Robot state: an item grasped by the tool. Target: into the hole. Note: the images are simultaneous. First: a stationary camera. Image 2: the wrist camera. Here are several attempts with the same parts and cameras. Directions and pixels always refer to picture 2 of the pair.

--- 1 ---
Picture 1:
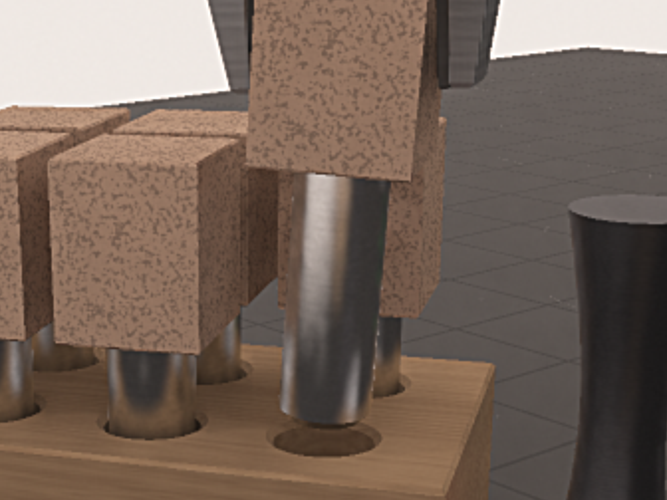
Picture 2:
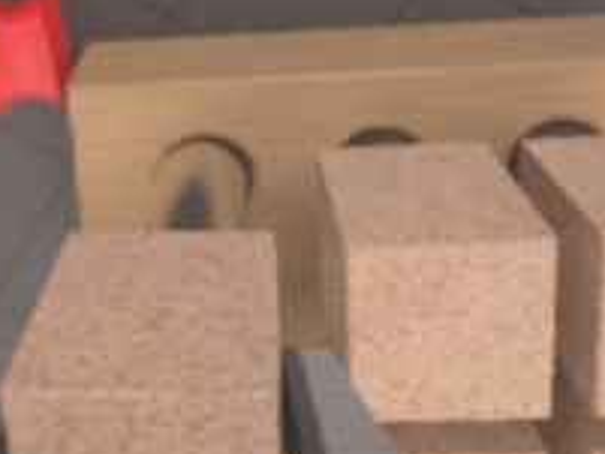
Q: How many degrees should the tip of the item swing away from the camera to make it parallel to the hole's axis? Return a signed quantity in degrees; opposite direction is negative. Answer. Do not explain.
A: -0.3

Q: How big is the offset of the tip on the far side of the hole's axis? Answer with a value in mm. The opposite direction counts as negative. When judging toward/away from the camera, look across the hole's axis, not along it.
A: -2.9

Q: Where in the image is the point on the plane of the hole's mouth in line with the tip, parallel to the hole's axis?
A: (201, 170)

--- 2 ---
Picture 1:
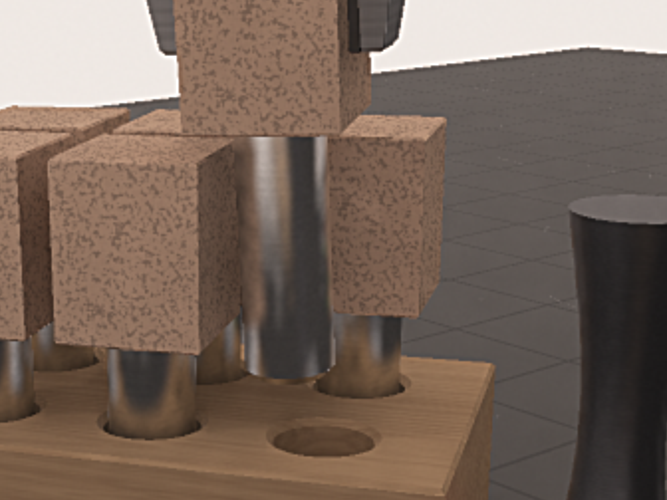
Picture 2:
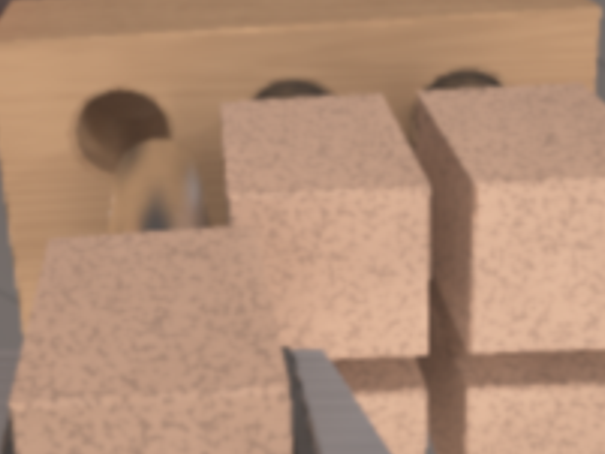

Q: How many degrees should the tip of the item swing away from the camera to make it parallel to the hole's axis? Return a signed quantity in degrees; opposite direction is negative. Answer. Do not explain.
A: -2.9

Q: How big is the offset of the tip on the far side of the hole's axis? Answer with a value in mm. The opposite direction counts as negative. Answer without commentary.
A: 2.7

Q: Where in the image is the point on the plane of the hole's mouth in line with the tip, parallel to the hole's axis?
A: (161, 152)

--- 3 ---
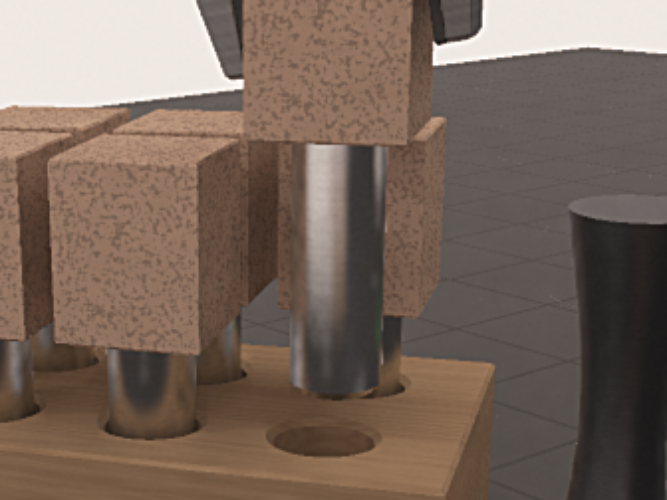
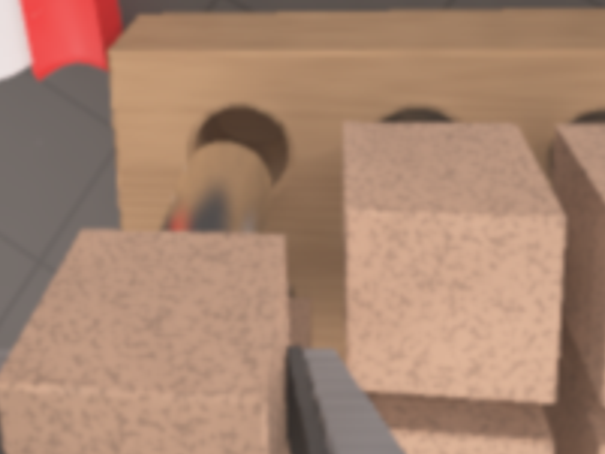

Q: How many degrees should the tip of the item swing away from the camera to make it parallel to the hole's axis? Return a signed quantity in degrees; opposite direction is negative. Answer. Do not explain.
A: 0.0

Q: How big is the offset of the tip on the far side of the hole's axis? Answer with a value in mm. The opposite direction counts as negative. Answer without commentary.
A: 2.1

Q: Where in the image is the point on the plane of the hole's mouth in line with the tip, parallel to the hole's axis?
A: (232, 161)

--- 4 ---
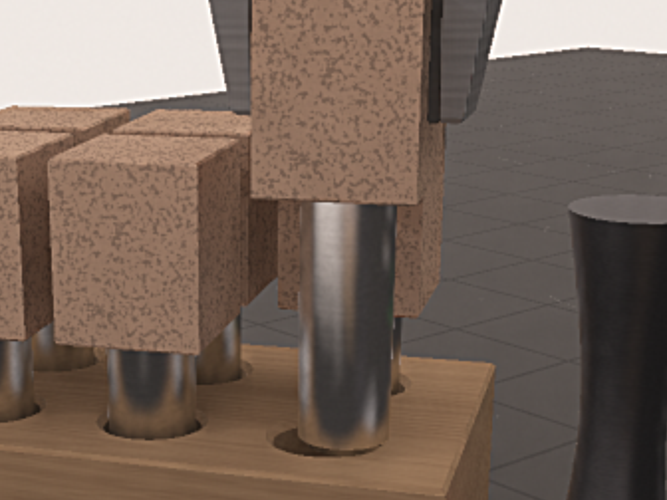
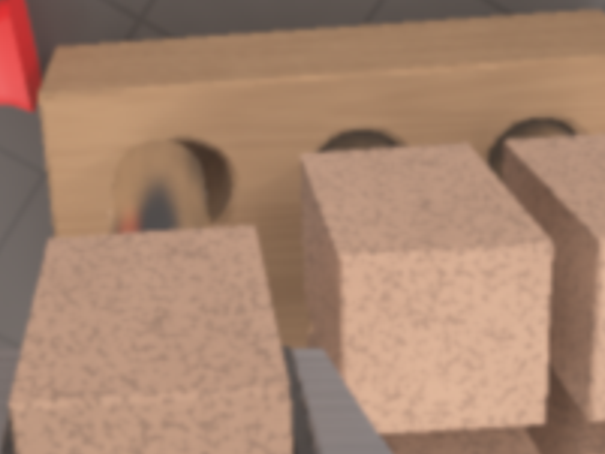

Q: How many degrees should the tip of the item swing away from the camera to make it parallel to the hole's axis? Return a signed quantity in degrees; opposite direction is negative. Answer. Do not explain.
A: 0.0

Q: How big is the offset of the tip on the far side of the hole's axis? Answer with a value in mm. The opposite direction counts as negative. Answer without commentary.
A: -3.0

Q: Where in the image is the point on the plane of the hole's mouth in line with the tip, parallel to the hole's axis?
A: (159, 176)

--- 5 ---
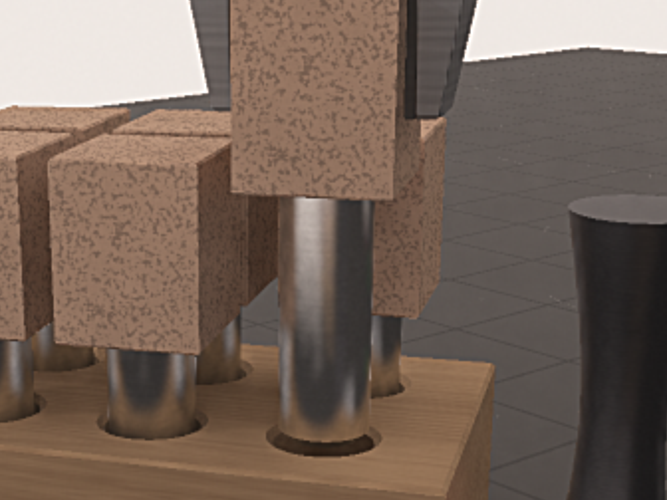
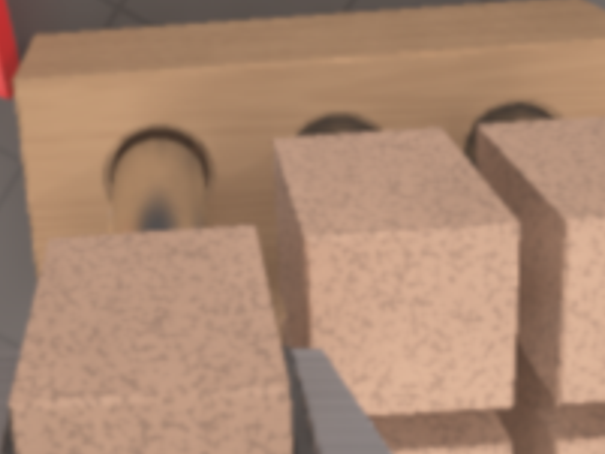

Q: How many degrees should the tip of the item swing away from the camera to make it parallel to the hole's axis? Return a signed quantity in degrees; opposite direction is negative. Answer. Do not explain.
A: 0.0

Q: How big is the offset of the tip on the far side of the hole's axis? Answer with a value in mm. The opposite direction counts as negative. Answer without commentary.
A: 0.0

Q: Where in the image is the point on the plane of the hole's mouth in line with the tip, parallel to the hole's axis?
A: (159, 176)

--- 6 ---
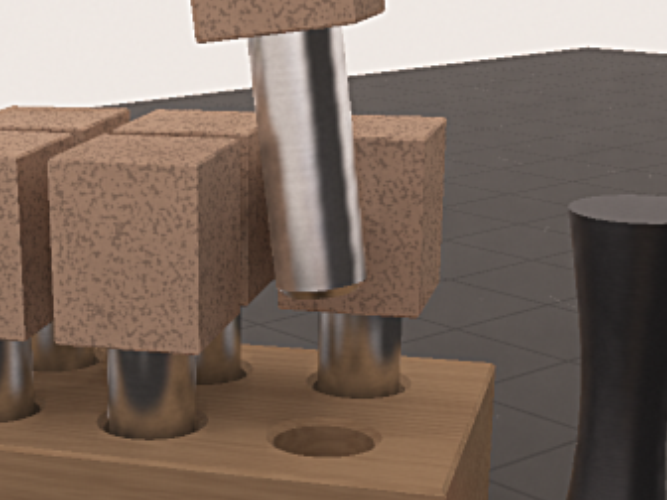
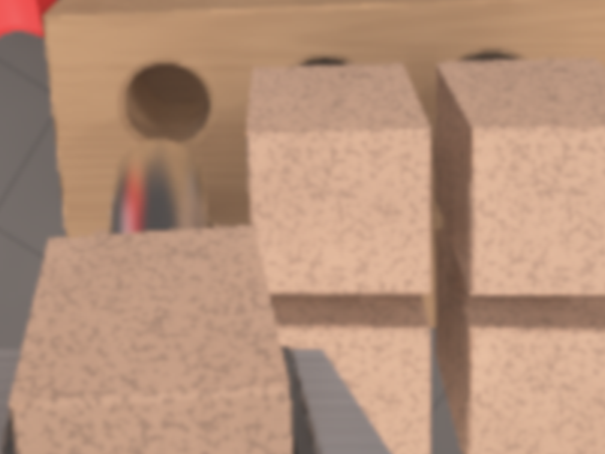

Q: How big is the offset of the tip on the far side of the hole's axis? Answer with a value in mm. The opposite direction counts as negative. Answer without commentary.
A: 3.9

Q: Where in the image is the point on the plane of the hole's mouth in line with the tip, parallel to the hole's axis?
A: (175, 126)
